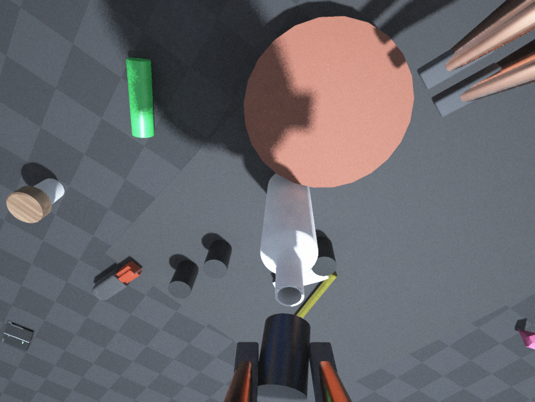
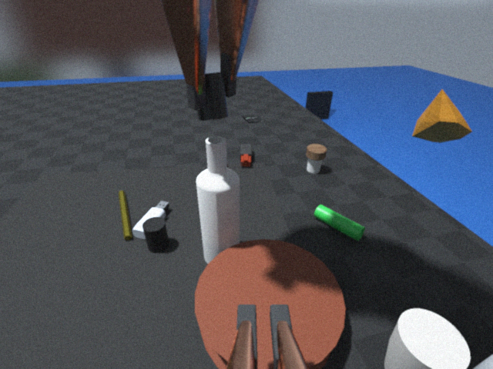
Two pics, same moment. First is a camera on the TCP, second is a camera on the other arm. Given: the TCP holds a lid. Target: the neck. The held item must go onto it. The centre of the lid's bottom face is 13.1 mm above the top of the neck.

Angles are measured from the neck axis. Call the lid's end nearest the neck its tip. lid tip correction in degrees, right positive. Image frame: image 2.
-5
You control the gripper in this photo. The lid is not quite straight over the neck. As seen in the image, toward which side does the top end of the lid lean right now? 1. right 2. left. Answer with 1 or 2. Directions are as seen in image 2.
2
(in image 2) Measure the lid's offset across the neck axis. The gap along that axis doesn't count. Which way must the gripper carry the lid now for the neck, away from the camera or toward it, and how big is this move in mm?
Toward the camera, 1.7 mm.
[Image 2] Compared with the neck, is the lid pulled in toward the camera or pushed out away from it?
Pushed out
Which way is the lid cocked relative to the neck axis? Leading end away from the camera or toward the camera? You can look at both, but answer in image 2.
Toward
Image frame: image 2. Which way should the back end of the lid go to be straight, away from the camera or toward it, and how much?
Toward the camera, 13 degrees.
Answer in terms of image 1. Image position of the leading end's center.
(287, 325)
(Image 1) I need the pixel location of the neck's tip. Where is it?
(289, 296)
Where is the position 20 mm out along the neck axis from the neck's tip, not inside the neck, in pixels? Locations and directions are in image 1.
(289, 337)
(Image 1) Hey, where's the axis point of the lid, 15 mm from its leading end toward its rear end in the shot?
(283, 366)
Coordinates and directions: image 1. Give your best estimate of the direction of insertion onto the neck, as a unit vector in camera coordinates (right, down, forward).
[0.05, -0.47, 0.88]
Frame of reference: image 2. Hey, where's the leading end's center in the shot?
(213, 118)
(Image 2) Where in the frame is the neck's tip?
(215, 140)
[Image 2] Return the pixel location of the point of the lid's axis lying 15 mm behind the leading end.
(209, 90)
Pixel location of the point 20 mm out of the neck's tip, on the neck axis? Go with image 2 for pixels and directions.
(214, 107)
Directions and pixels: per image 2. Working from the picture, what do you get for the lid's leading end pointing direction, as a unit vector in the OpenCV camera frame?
[0.10, 0.93, 0.36]
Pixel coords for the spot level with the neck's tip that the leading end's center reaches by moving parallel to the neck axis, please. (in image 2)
(214, 138)
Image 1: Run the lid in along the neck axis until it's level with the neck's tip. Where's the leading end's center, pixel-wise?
(287, 299)
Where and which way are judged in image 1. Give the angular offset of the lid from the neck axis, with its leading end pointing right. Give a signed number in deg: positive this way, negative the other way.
+6
